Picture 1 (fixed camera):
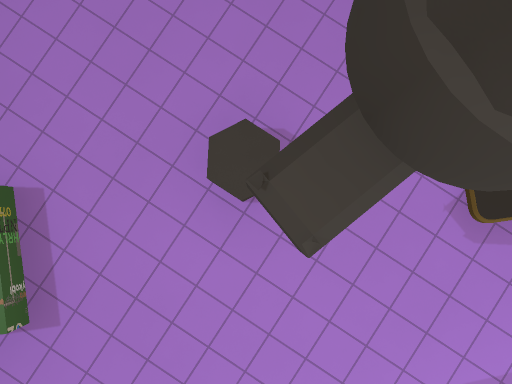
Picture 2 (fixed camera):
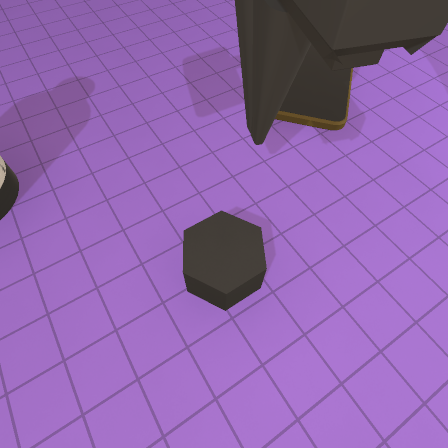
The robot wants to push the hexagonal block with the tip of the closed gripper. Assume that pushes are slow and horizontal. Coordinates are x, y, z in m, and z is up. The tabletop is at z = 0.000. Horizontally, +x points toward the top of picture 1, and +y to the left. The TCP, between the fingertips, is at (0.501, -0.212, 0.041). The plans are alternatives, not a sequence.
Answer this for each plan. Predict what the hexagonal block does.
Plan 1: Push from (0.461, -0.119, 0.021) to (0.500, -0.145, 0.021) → It slides, and turns clockwise by about 40° (seen from above).
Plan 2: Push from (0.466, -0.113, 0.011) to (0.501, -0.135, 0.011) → It slides, and turns clockwise by about 45° (seen from above).
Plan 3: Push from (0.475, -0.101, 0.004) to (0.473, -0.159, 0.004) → It slides, and turns counterclockwise by about 65° (seen from above).
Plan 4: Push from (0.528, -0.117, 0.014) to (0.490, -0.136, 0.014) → It slides, and turns counterclockwise by about 15° (seen from above).
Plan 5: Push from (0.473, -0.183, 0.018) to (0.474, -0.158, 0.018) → It slides, and turns clockwise by about 10° (seen from above).
